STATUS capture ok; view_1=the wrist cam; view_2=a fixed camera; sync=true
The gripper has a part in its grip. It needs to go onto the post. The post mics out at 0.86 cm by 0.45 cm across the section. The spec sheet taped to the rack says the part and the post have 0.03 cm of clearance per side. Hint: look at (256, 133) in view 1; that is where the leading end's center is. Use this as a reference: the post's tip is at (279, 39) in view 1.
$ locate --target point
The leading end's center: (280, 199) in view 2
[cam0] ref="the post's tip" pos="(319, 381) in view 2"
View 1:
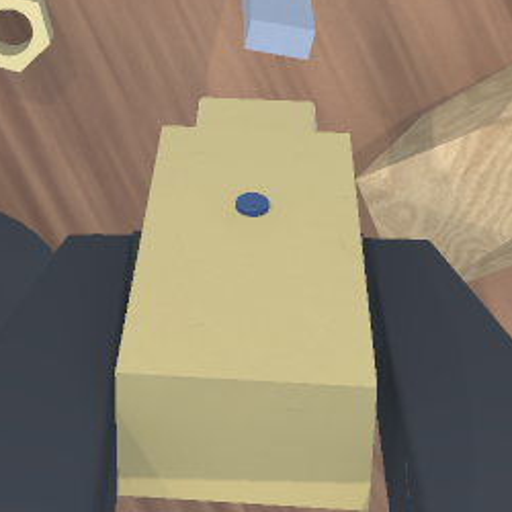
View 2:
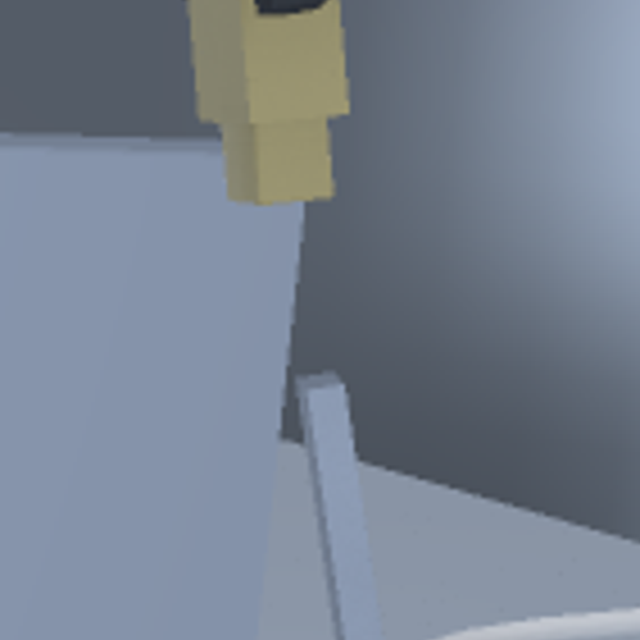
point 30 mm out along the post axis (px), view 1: (292, 179)
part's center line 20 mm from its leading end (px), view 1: (252, 235)
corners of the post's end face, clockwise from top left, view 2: (295, 378), (333, 371), (344, 383), (306, 390)
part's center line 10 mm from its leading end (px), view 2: (272, 114)
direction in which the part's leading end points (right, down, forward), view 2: [0.09, 1.00, -0.04]
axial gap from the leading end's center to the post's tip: 21 mm
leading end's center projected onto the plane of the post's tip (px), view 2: (307, 377)
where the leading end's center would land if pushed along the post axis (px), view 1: (251, 41)
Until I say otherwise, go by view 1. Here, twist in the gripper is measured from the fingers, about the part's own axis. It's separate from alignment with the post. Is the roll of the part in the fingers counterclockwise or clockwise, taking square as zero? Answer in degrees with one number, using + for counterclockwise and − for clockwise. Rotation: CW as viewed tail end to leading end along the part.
0
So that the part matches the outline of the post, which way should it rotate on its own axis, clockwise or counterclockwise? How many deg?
11 degrees clockwise
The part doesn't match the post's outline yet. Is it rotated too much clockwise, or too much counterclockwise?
It's rotated too much counterclockwise.
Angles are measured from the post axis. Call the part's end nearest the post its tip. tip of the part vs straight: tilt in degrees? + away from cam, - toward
+5°
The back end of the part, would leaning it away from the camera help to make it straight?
Yes
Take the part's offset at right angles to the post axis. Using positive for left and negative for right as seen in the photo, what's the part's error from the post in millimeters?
+4 mm
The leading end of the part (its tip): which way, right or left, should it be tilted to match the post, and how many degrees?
Left, 2°
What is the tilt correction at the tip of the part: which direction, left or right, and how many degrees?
Left, 2°
